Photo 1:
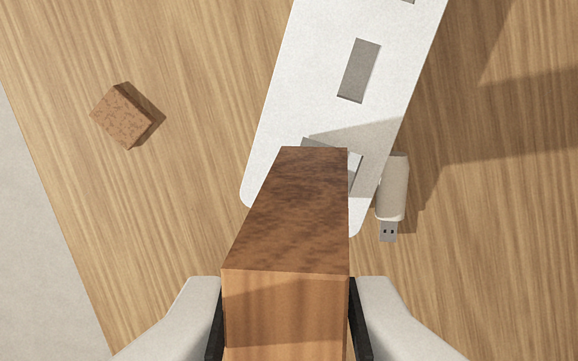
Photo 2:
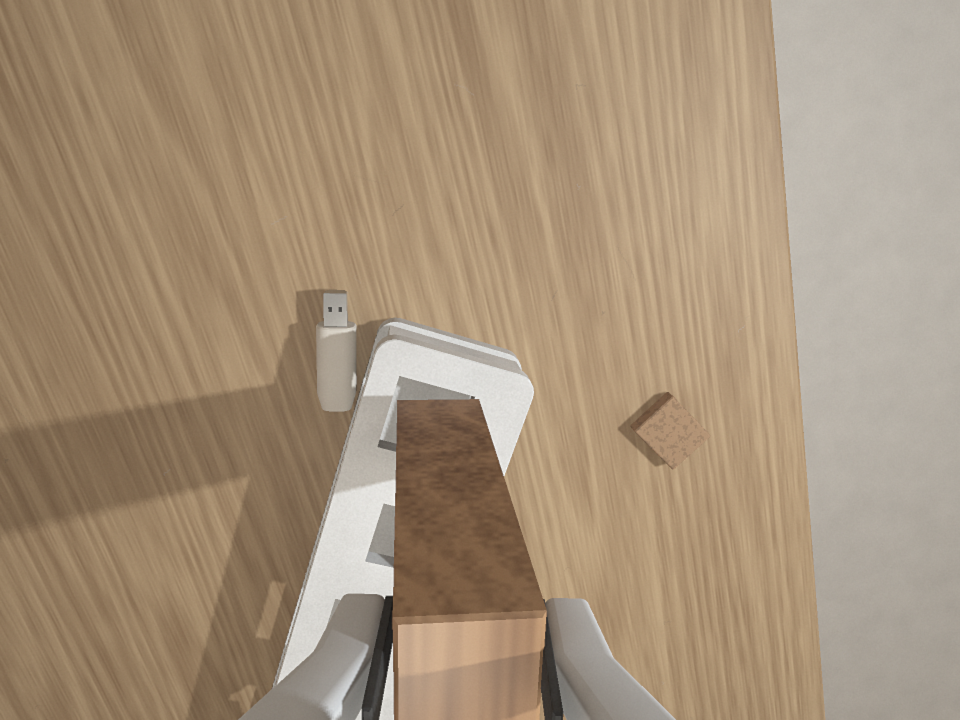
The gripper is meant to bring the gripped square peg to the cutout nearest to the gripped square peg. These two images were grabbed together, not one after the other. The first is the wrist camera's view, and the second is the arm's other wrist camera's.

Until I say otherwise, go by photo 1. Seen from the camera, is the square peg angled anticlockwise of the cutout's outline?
Yes
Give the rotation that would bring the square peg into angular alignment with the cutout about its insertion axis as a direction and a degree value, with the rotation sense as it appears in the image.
clockwise 17 deg
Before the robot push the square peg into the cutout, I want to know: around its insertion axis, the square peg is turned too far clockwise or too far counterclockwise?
Too far counterclockwise
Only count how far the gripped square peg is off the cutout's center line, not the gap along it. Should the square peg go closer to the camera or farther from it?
Farther
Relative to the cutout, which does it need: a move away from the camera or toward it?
away
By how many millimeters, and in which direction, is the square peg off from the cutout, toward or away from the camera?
1 mm toward the camera
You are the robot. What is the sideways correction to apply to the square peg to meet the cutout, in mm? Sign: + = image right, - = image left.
+4 mm
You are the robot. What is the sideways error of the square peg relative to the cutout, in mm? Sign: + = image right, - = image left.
-4 mm
